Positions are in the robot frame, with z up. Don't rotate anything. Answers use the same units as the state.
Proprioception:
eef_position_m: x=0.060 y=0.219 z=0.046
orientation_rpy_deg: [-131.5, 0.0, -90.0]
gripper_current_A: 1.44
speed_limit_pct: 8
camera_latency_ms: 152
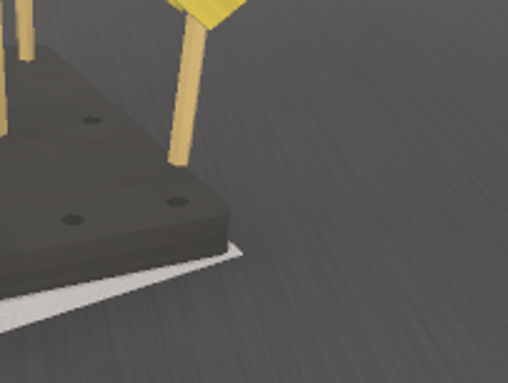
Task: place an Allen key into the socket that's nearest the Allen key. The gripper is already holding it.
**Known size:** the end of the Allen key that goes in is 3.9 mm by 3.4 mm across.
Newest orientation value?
[-131.5, 0.0, -90.0]
